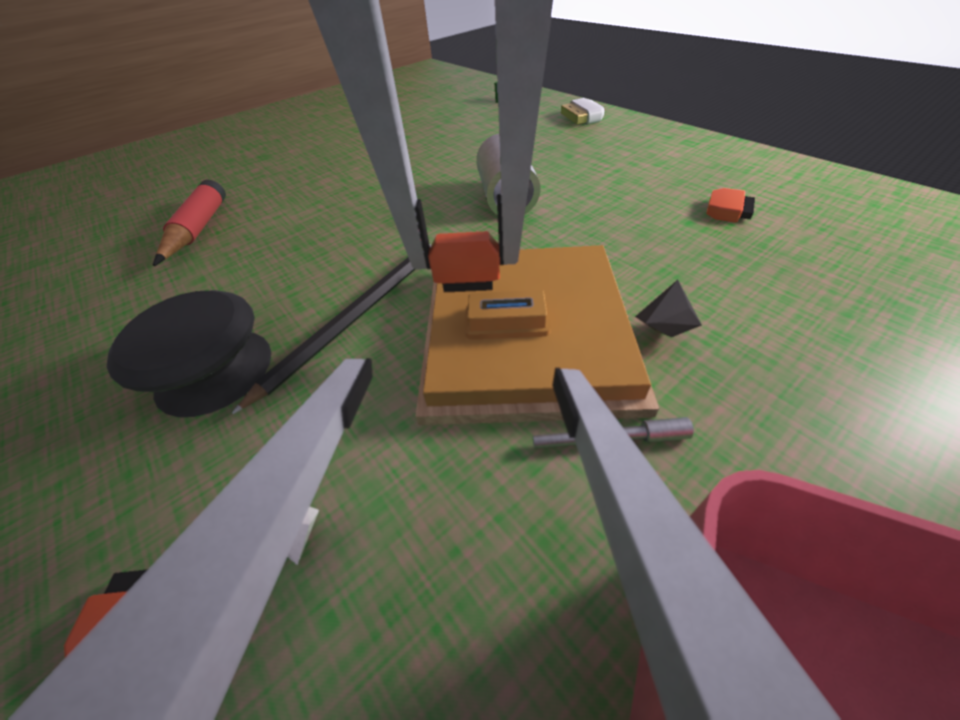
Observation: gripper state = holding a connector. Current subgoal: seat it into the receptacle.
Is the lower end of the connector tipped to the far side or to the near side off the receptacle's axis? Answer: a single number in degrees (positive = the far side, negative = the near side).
0.0
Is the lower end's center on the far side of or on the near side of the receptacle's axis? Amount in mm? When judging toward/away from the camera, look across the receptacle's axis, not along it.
far side, 4.9 mm
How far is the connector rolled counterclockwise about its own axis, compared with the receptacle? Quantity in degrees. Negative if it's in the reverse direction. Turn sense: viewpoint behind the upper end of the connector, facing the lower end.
0.0
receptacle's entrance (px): (506, 303)
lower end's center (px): (468, 288)
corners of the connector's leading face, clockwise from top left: (444, 286), (493, 283), (493, 290), (443, 293)
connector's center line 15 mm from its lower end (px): (465, 259)
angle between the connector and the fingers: 0.1°
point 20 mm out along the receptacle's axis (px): (505, 266)
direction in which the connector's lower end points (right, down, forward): [0.06, 0.67, 0.74]
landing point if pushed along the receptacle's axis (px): (469, 299)
